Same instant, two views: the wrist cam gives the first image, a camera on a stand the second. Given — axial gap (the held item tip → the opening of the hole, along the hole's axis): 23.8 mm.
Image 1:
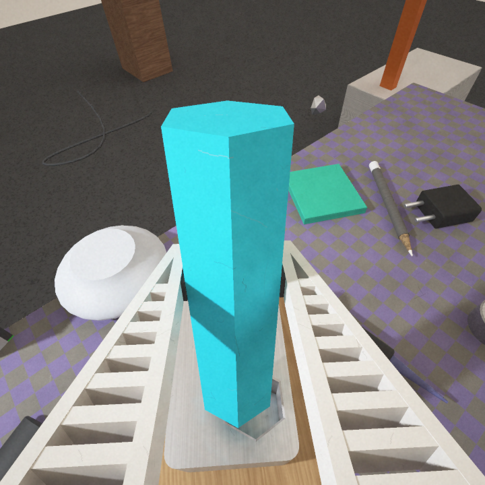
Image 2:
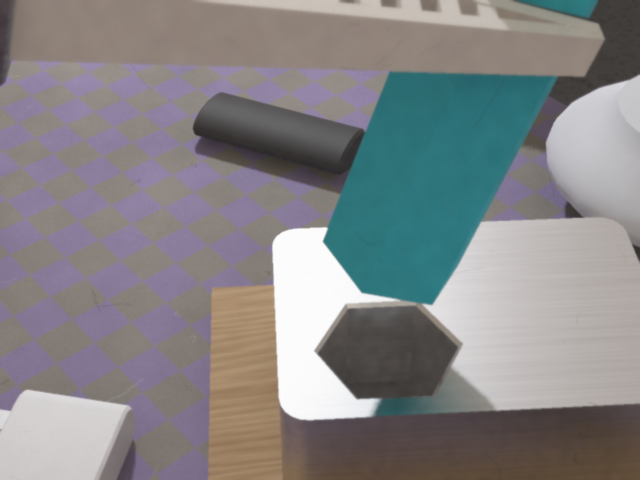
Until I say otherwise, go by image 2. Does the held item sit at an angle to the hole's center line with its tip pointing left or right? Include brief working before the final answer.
Tip at (390, 254)
50 mm back along its center line: (470, 82)
If it were straight, that would be at (401, 70)
The difference has a component of 69.5 px right
At about 4.97 px/mm, that's 69.5 / 4.97 = 14.0 mm
Its back end leans asin(14.0 / 50) = 16° that way, so its tip points left
Answer: Left
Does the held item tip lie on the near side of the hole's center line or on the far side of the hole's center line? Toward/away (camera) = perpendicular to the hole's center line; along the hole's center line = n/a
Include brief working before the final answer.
Tip at (390, 254), hole at (388, 347)
Gap along the axis ≈ 23.8 mm
Pushed straight in, it lands at (386, 325)
Its miss has a component of 21.9 px to the far side
Scale that way ≈ 2.97 px/mm
Offset = 21.9 / 2.97 = 7.4 mm
Answer: Far side
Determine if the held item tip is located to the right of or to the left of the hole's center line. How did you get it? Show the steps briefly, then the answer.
Tip at (390, 254), hole at (388, 347)
Gap along the axis ≈ 23.8 mm
Pushed straight in, it lands at (386, 325)
Its miss has a component of 3.2 px left
Scale that way ≈ 4.09 px/mm
Offset = 3.2 / 4.09 = 0.8 mm
Answer: Left
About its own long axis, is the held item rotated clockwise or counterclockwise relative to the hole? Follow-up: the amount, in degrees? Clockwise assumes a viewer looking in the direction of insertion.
0°
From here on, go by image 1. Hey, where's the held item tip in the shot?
(236, 389)
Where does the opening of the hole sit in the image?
(252, 400)
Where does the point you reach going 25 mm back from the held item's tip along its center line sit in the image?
(235, 358)
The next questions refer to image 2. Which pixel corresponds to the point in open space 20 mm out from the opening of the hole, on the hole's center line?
(392, 288)
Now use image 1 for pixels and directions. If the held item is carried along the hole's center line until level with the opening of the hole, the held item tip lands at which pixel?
(238, 401)
